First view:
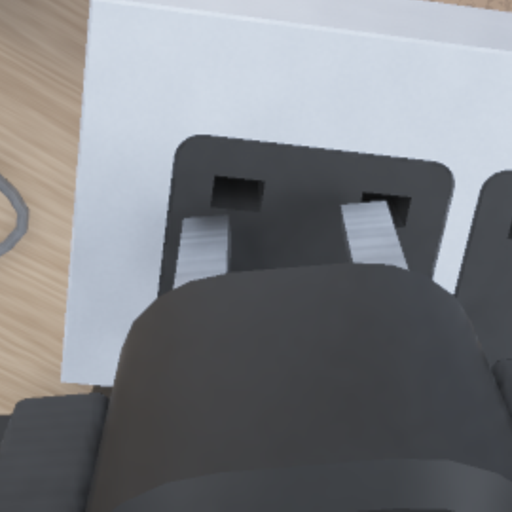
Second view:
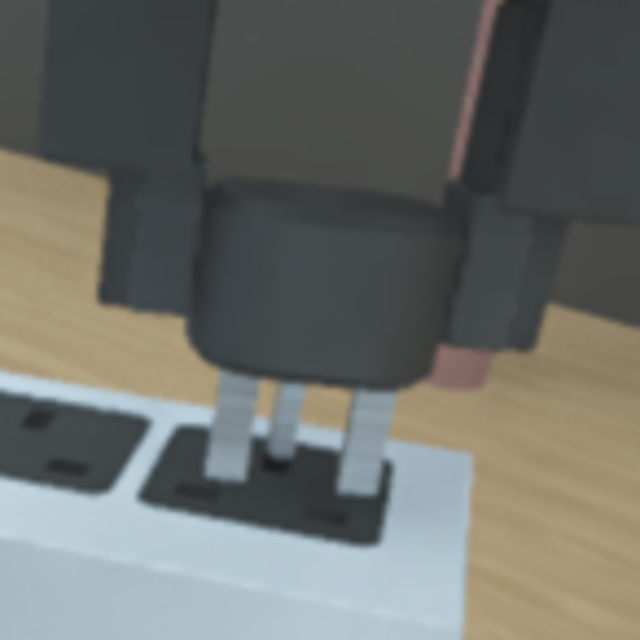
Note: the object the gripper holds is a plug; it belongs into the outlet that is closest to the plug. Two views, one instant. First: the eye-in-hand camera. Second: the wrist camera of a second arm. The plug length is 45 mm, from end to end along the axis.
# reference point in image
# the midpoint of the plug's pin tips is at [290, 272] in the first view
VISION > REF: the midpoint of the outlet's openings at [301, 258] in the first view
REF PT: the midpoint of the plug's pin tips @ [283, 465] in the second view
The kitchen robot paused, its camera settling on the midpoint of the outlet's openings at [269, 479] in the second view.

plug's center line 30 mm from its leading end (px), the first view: [306, 469]
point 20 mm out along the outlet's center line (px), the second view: [286, 373]
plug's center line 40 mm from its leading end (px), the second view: [325, 231]
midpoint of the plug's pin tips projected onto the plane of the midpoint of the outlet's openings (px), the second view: [280, 480]
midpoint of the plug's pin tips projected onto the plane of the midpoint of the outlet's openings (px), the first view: [288, 261]

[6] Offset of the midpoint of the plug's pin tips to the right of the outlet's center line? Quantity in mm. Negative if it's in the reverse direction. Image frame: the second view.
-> +1.9

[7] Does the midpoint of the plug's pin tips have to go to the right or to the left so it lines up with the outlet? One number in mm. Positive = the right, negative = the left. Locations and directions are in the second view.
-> -1.9

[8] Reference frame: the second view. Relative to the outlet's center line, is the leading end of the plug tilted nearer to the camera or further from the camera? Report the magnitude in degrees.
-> nearer, 8°

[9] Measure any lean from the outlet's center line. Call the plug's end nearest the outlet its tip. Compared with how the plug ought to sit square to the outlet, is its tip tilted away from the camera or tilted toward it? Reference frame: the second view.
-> Toward it

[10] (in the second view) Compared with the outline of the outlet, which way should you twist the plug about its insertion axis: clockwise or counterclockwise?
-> Twist it clockwise.

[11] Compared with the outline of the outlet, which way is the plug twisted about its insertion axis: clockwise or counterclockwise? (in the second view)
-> It's twisted counterclockwise.

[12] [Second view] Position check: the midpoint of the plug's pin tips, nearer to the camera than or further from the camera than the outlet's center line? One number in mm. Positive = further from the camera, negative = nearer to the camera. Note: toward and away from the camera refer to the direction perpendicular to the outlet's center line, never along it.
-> +0.5

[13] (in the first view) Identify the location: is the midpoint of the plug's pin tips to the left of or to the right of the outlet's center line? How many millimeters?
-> left, 2.0 mm

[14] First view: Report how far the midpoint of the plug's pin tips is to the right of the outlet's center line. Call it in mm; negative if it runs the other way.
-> -2.0

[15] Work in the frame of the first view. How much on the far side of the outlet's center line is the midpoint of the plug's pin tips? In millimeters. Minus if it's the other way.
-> +0.1
